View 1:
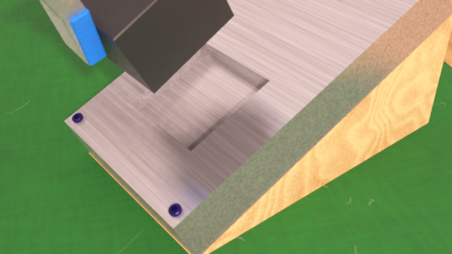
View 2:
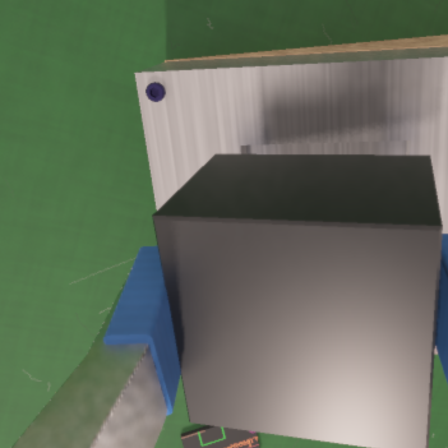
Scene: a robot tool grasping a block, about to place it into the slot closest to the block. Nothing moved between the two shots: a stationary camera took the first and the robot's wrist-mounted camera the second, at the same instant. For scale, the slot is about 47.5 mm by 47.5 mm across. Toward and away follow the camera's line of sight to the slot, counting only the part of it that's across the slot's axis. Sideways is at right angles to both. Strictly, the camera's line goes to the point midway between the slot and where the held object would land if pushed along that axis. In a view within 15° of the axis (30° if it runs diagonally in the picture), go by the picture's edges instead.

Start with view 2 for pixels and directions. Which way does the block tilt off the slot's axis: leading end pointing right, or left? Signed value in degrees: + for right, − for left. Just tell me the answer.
6
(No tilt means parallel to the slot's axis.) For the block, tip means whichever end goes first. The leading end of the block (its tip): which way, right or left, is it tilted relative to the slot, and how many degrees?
Right, 6°
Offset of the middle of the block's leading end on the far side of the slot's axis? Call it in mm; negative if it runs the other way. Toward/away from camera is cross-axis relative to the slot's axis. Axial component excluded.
-7.7
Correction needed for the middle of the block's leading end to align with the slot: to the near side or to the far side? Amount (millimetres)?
Far side, 7.7 mm
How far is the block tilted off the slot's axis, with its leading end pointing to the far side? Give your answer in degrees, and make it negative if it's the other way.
-2
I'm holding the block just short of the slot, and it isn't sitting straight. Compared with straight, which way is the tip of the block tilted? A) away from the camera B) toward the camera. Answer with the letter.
B
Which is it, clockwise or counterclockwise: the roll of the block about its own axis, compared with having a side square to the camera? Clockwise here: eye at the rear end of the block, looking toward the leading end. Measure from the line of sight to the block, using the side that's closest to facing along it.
Counterclockwise
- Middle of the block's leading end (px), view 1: [162, 33]
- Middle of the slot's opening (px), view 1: [198, 92]
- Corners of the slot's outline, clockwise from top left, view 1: [131, 103], [204, 42], [269, 80], [190, 151]
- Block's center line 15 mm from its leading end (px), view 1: [146, 9]
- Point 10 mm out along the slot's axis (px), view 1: [191, 77]
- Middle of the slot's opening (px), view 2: [325, 220]
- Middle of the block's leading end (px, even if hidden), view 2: [321, 248]
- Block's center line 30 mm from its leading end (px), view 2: [298, 331]
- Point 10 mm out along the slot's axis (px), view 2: [324, 235]
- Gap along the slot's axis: 32.7 mm
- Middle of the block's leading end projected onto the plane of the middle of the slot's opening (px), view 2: [325, 196]
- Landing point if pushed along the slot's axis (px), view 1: [189, 85]
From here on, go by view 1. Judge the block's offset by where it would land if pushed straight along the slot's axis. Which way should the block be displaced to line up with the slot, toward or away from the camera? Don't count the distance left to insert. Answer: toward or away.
toward
